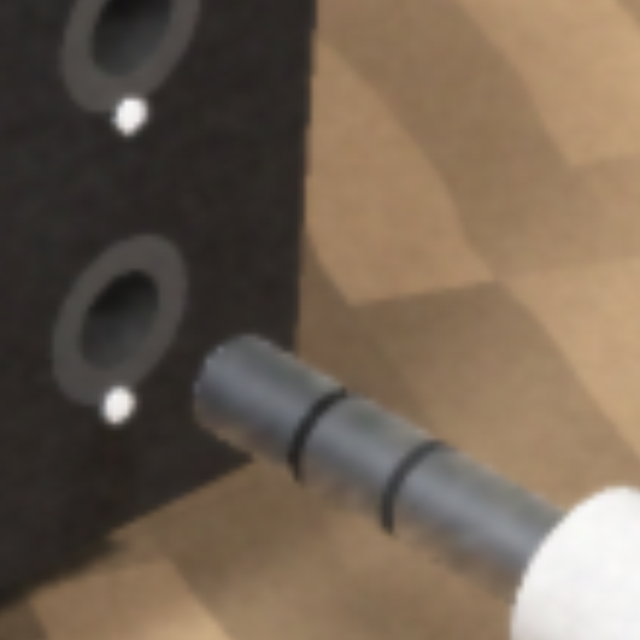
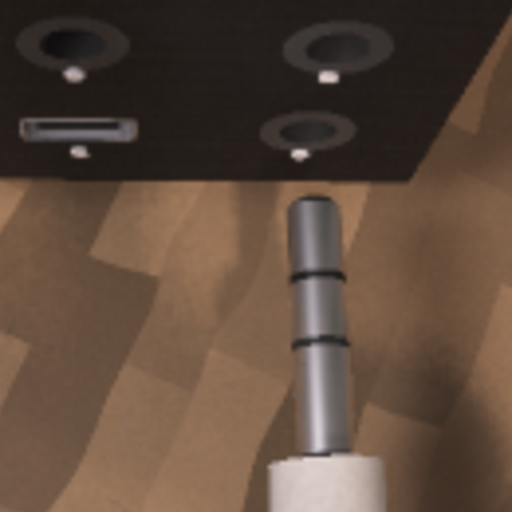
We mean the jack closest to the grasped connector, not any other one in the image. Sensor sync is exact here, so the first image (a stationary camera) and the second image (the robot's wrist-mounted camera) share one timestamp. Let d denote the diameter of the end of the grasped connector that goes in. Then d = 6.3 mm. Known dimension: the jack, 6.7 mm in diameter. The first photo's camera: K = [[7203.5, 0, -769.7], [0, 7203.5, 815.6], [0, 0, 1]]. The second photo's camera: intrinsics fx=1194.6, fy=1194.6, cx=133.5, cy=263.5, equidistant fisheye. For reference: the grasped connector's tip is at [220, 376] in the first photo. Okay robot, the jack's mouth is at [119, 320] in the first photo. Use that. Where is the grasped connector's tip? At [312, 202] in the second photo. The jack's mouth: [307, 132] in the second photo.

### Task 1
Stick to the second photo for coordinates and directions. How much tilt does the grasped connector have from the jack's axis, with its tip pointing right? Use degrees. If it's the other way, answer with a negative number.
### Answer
0
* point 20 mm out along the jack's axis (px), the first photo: [351, 455]
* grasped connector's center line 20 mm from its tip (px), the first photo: [460, 514]
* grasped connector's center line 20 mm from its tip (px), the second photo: [322, 373]
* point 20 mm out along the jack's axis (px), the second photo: [316, 297]
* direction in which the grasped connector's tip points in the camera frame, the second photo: [-0.01, -0.95, 0.31]
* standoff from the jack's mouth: 8.8 mm
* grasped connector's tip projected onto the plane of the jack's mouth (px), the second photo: [308, 131]
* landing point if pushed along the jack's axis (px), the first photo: [120, 318]
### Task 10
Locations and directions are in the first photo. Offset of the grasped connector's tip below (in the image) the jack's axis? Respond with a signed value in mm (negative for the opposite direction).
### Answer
-0.1
